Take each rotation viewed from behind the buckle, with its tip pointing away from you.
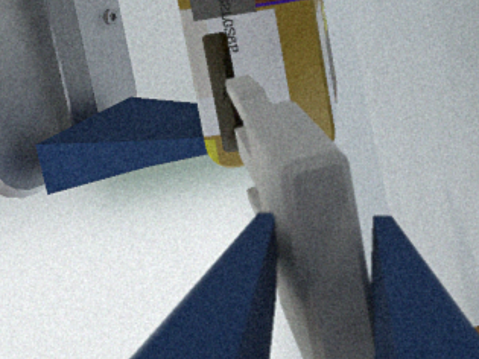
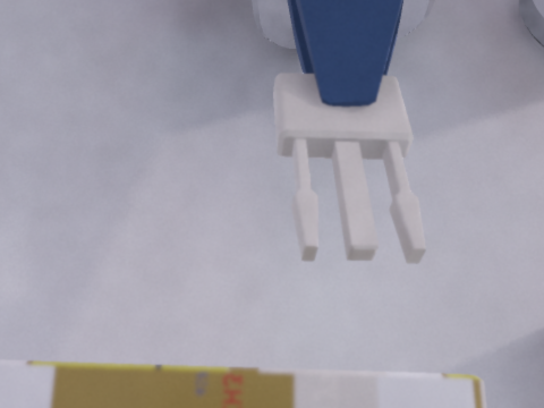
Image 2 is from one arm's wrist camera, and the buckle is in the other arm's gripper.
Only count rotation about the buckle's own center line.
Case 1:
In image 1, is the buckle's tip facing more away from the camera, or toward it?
away
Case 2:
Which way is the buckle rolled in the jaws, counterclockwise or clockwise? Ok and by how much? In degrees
11 degrees counterclockwise
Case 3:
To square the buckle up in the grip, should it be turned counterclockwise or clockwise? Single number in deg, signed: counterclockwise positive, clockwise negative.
-11
